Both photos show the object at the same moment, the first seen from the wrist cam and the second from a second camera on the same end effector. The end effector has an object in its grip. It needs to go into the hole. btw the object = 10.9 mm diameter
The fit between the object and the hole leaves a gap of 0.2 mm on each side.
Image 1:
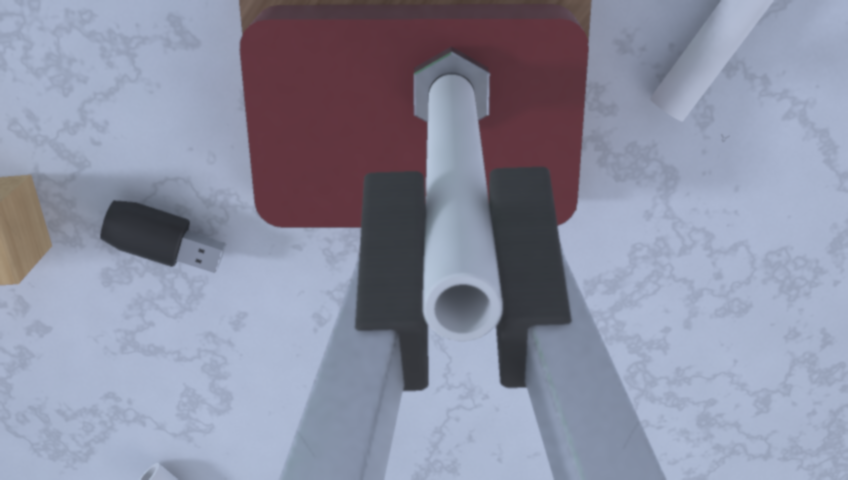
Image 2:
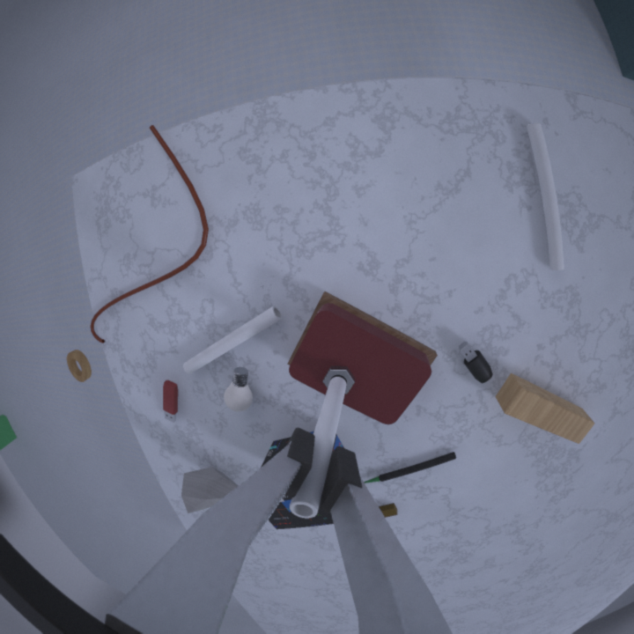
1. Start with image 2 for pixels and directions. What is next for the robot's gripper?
It's lined up and straight, so guide it straight in.
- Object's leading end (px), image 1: [451, 97]
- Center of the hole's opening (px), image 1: [451, 95]
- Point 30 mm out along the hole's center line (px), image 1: [453, 135]
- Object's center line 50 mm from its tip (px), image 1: [455, 172]
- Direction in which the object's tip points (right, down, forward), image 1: [0.01, -0.43, 0.90]
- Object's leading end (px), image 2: [337, 384]
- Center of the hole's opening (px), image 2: [338, 382]
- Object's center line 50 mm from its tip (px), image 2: [325, 431]
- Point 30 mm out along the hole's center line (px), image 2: [331, 407]
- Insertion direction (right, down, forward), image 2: [0.19, -0.30, 0.94]
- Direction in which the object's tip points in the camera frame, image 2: [0.19, -0.30, 0.94]
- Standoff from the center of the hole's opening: 2.3 mm
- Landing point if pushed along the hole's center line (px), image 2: [338, 382]
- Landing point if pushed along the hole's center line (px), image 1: [451, 94]
